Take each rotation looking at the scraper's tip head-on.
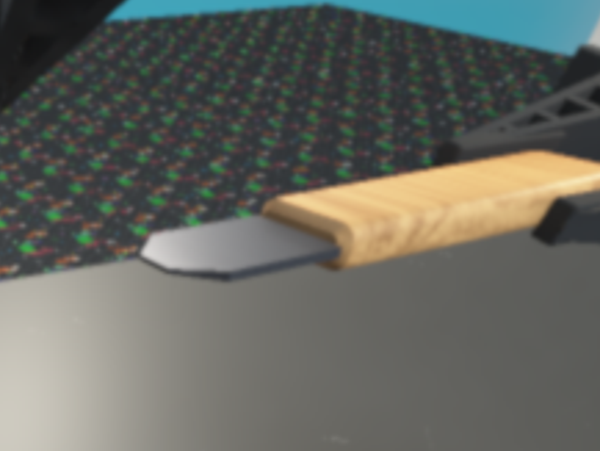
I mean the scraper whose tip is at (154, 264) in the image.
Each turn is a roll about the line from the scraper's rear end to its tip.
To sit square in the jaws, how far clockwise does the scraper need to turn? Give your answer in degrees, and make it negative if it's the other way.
11
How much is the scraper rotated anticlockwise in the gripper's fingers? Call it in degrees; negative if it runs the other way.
11
